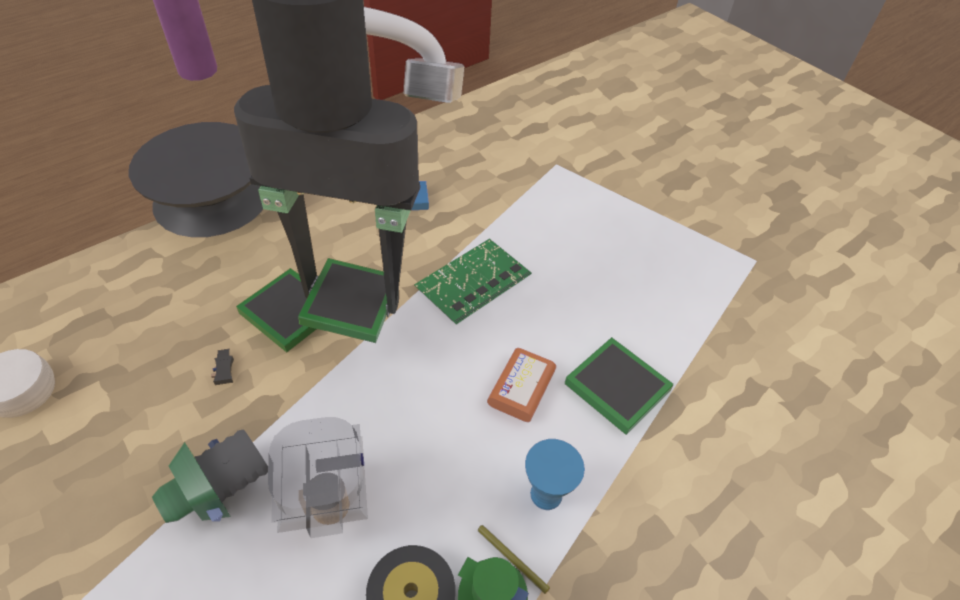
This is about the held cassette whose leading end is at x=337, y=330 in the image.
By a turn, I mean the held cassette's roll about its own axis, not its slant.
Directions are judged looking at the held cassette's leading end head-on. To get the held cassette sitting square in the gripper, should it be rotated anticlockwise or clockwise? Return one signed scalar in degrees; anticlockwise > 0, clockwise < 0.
+5.6
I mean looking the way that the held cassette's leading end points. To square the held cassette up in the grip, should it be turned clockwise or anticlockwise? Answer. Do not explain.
clockwise
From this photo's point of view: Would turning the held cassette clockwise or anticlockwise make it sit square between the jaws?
anticlockwise
